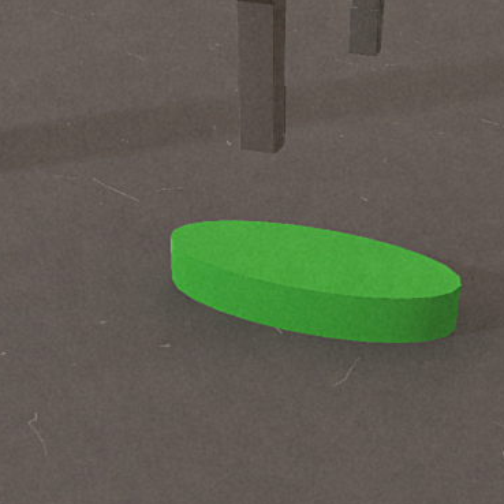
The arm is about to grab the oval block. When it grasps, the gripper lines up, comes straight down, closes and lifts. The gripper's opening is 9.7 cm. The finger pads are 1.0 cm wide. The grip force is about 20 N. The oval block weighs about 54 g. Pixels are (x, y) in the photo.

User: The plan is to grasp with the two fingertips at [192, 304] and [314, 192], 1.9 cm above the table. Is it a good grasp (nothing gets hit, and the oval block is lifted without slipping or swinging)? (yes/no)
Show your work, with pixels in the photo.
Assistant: Way in: clear.
Between the pads: nothing. They close 0.2 cm short of it.
Answer: no
